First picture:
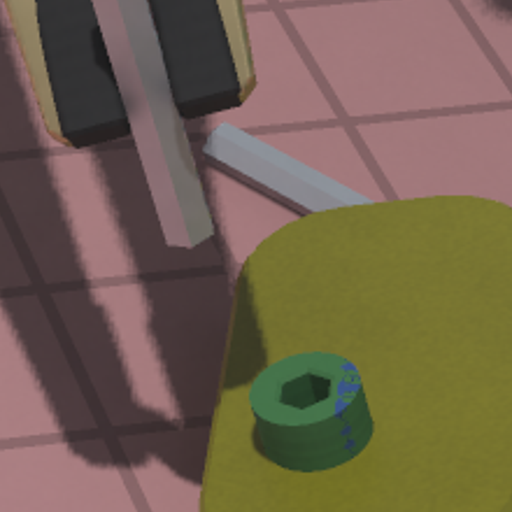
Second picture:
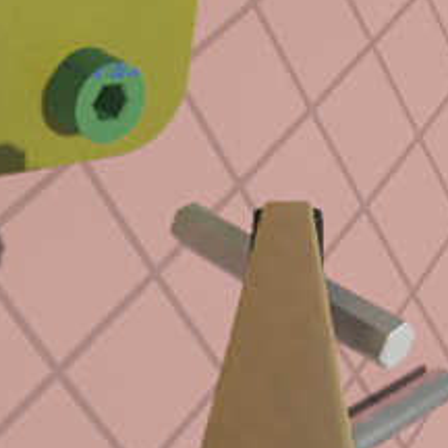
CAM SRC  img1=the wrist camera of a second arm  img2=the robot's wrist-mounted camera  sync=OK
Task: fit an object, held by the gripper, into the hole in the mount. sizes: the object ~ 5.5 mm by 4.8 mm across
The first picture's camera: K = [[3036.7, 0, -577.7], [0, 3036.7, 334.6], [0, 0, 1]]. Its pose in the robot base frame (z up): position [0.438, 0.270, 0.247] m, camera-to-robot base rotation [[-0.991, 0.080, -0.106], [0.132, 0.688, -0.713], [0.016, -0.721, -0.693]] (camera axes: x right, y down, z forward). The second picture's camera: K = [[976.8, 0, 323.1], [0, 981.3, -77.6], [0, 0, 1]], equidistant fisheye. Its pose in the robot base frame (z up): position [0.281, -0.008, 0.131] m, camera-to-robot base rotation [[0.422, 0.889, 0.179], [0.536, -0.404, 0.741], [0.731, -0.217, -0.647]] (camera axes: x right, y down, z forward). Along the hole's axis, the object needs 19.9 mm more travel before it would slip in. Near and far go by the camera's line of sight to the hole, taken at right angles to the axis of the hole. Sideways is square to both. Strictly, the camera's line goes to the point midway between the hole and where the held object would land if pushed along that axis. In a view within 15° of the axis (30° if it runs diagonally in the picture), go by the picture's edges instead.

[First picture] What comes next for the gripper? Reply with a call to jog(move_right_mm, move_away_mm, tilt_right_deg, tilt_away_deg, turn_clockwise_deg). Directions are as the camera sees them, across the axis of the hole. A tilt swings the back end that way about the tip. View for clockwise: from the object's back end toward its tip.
jog(6.6, -4.8, 0, 0, 13)
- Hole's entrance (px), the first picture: [304, 388]
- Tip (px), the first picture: [189, 233]
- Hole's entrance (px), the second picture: [111, 103]
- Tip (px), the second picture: [185, 221]
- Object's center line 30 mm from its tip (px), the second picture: [379, 336]
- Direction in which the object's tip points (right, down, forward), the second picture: [-0.73, -0.20, 0.65]
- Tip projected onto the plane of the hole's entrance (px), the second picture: [89, 159]
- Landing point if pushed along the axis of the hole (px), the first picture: [233, 377]
